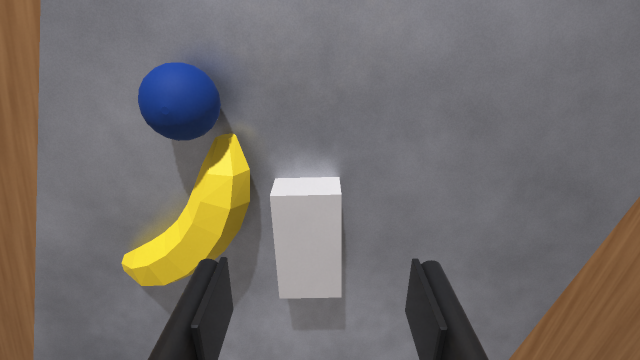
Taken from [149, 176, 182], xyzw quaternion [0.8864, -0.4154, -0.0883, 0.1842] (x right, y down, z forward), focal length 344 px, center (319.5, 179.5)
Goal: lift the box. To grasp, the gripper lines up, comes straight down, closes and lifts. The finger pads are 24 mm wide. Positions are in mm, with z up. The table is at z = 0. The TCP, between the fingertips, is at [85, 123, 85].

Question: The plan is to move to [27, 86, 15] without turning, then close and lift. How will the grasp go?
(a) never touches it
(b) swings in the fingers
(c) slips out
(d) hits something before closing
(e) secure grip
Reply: e

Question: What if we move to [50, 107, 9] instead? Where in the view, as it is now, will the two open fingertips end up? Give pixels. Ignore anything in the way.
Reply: [251, 248] and [356, 249]

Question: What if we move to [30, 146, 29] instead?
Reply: [163, 255] and [281, 256]
